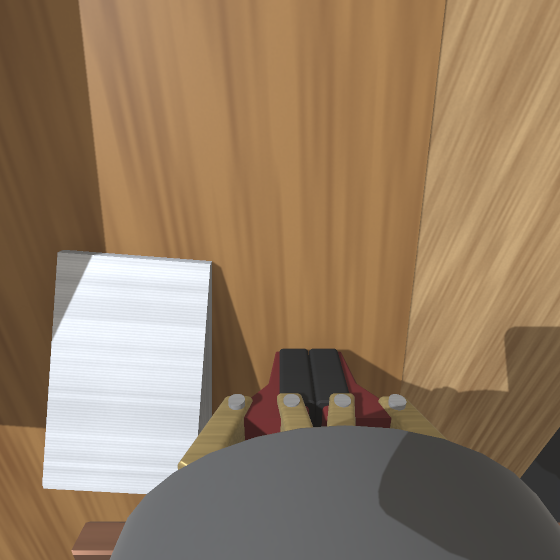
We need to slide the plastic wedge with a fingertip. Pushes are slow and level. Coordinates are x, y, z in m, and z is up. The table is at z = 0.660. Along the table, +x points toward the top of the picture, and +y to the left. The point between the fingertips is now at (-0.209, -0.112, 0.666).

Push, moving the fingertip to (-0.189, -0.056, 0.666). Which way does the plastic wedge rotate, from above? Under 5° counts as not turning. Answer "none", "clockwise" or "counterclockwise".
counterclockwise
